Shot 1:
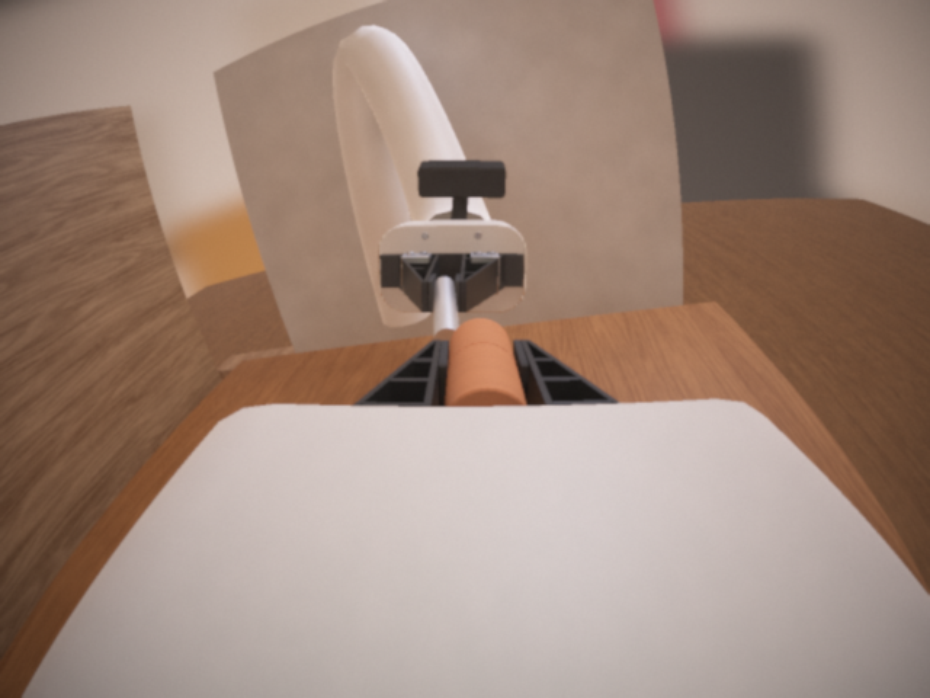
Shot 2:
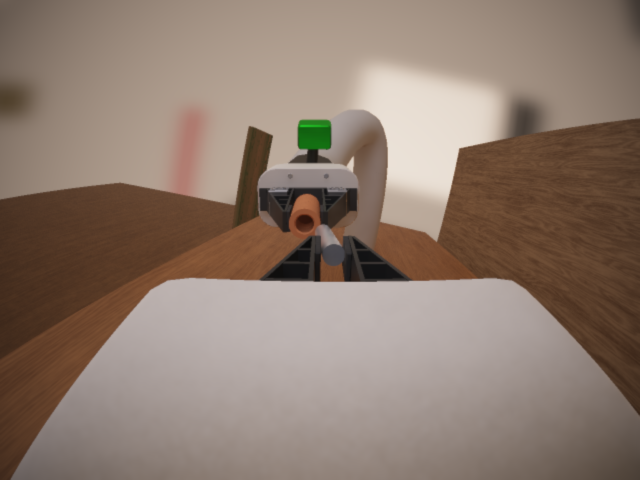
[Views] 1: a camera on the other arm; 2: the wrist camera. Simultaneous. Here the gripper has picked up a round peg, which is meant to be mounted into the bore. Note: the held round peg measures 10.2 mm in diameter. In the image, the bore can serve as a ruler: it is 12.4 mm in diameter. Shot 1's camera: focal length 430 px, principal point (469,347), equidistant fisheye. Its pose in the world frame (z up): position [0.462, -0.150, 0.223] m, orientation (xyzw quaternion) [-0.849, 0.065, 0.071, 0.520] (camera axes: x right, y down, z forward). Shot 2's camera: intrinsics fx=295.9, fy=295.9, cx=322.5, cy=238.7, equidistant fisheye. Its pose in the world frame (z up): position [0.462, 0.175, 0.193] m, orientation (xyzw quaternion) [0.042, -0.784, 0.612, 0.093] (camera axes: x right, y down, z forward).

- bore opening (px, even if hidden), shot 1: (479,347)
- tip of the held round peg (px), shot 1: (447,340)
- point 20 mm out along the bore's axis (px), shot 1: (478,328)
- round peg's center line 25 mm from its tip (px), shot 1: (445,312)
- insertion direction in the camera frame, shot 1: [0.01, 0.37, -0.93]
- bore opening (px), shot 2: (304,224)
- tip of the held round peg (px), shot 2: (323,232)
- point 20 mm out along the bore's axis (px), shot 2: (303,233)
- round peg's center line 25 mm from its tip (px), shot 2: (327,240)
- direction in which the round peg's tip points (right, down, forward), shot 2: [-0.08, -0.20, 0.98]
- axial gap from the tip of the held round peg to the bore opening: 12 mm
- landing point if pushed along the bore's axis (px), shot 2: (322,227)
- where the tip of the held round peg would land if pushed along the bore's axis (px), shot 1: (445,352)
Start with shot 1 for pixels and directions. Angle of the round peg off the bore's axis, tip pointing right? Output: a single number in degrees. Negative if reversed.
4
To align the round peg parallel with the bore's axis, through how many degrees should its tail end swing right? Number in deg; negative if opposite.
4
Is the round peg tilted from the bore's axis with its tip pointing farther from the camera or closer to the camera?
farther
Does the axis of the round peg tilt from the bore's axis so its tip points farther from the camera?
yes
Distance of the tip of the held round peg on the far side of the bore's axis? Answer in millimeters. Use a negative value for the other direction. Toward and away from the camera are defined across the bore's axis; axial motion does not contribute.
2
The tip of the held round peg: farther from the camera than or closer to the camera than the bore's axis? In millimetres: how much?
2 mm farther
